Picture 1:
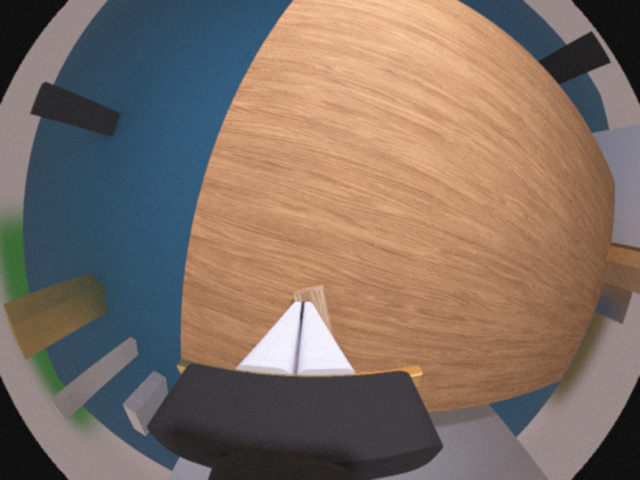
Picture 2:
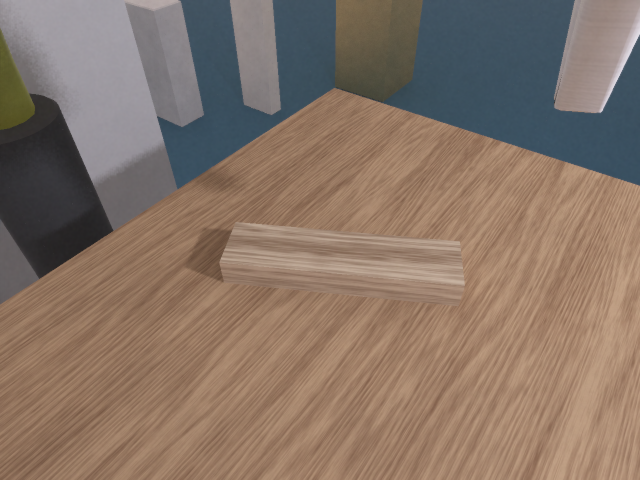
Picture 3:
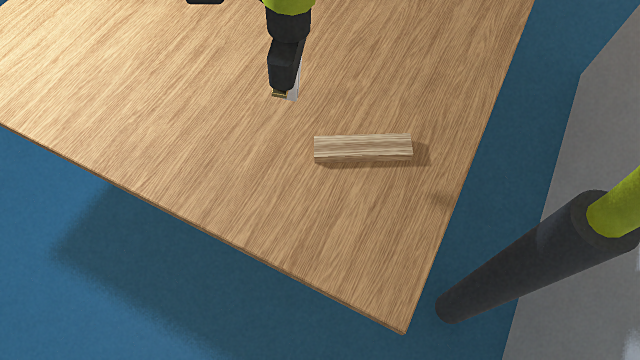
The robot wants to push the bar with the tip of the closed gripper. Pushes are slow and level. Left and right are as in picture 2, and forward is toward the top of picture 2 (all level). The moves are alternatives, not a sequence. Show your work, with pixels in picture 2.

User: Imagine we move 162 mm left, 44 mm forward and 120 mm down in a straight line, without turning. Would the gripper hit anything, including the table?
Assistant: Path of the gripper's tip: [576, 106] to [241, 242]
Height above the table: 124 mm to 4 mm
After 181 mm, a finger hits the bar at [255, 229].
Answer: Yes.

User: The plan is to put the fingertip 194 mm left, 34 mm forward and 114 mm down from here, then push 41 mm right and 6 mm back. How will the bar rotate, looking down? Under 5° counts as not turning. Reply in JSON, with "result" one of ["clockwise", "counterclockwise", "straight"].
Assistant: Center of mass: [341, 262]
Path: [187, 246] to [251, 251]
The line of the push goes through the center of mass.
That leaves almost no lever to turn it.
Answer: {"result": "straight"}

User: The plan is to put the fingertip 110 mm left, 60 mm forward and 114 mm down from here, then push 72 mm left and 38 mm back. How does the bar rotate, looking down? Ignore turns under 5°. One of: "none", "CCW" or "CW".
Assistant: Center of mass: [341, 262]
Path: [318, 217] to [202, 258]
Looking along the push, its line passes 42 mm right of the center of mass.
Pushing on the right turns it counterclockwise.
Answer: CCW

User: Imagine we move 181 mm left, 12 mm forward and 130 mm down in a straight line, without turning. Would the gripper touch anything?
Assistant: Path of the gripper's tip: [576, 106] to [206, 288]
Height above the table: 124 mm to -5 mm
After 181 mm, a finger hits the bar at [242, 261].
Answer: Yes

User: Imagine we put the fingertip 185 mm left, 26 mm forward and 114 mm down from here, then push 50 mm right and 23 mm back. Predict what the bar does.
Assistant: Center of mass: [341, 262]
Path: [198, 254] to [275, 281]
Looking along the push, its line passes 32 mm right of the center of mass.
Pushing on the right turns it counterclockwise.
Answer: It slides, and turns counterclockwise by about 10° (seen from above).
